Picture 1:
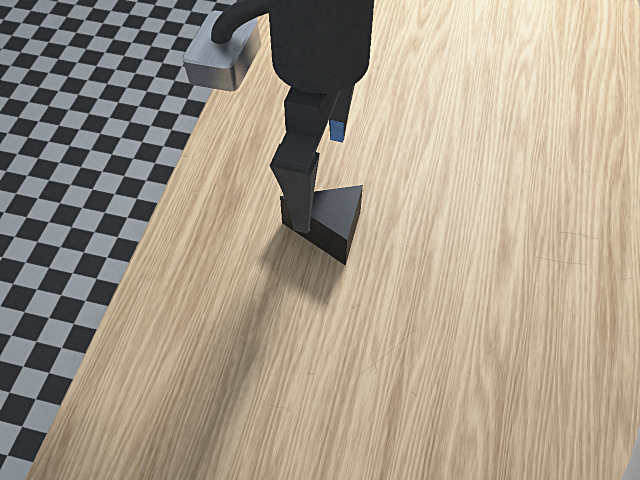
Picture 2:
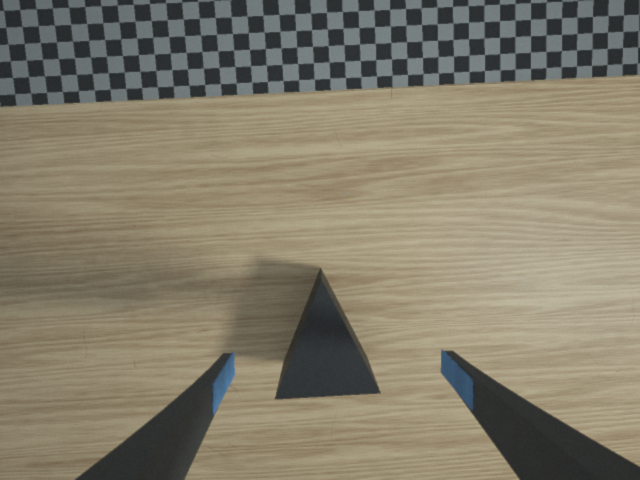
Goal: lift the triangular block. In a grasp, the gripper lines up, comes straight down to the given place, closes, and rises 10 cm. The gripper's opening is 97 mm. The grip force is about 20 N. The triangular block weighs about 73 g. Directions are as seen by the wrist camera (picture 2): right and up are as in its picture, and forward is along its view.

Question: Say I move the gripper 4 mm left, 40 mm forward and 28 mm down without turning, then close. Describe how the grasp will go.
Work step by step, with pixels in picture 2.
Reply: Open fingertips: (249, 378) and (405, 376)
Their height above the table: 25 mm
Way in: clear.
The fingers overlap it by 16 mm from their tips.
Width at the pads: 59 mm
Once gripped, the pads press on it head-on.
Weight: about 73 g
Center of mass: (324, 341), 21 mm horizontally from the middle of where it's gripped
The pads can hold that.
Answer: It's held firmly, and lifts cleanly.
